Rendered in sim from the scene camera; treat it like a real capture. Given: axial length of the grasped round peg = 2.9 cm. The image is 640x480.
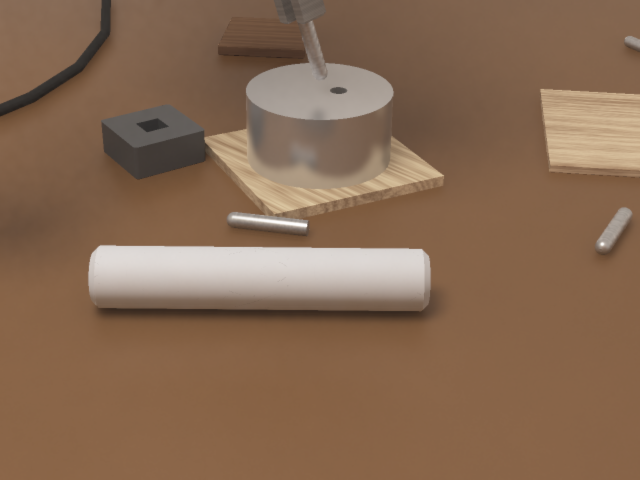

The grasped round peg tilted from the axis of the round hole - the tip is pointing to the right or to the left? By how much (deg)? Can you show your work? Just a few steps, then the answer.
Tip at [322, 79]
20 mm back along its center line: [307, 28]
If it were straight, that would be at [323, 27]
The difference has a component of 16.0 px to the left
At about 2.79 px/mm, that's 16.0 / 2.79 = 5.7 mm
Its upper end leans asin(5.7 / 20) = 17° that way, so its tip points to the right
Answer: Right, 17°
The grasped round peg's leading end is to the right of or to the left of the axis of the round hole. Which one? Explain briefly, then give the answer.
Tip at [322, 79], round hole at [338, 90]
Gap along the axis ≈ 6.3 mm
Pushed straight in, it lands at [321, 95]
Its miss has a component of 16.5 px to the left
Scale that way ≈ 2.7 px/mm
Offset = 16.5 / 2.7 = 6.1 mm
Answer: Left
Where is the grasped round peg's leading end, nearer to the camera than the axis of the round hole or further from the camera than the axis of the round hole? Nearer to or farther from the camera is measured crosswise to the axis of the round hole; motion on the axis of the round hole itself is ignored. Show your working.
Tip at [322, 79], round hole at [338, 90]
Gap along the axis ≈ 6.3 mm
Pushed straight in, it lands at [321, 95]
Its miss has a component of 5.7 px nearer to the camera
Scale that way ≈ 1.05 px/mm
Offset = 5.7 / 1.05 = 5.4 mm
Answer: Nearer
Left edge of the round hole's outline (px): [329, 90]
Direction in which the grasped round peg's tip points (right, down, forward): [0.27, 0.88, 0.40]
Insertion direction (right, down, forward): [-0.01, 0.87, 0.50]
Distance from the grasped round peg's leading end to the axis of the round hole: 8.2 mm
